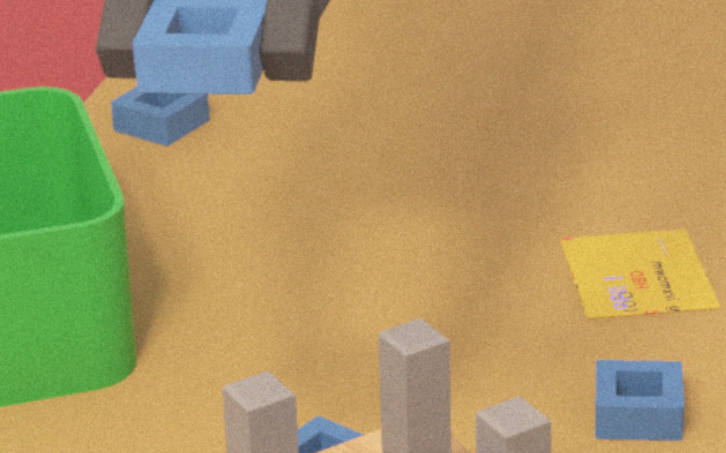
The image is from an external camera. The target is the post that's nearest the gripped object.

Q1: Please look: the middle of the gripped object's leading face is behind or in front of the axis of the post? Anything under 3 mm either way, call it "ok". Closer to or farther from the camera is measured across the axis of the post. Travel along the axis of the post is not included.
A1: In front
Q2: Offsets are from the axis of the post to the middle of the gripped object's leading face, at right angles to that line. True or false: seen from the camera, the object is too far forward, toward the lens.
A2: True
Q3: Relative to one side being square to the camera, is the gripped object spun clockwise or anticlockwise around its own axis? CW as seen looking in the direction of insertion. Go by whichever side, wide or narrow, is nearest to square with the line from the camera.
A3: Clockwise
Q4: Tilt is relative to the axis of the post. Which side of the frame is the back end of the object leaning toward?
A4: Left
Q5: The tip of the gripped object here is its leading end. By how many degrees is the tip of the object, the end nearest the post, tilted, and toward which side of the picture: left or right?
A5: 2° to the right
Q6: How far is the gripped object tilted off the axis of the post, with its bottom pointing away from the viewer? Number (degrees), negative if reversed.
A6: 1
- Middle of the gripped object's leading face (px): (206, 68)
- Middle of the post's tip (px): (258, 387)
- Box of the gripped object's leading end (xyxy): [136, 42, 274, 95]
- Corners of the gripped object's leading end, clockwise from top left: (161, 42), (274, 43), (253, 95), (136, 93)
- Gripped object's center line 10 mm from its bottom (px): (202, 26)
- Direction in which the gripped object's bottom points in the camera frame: [0.02, 0.88, 0.47]
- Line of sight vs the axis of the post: 58°
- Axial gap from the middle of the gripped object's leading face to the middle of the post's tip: 85.0 mm
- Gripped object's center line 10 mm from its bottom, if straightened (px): (204, 26)
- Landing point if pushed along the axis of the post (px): (227, 399)
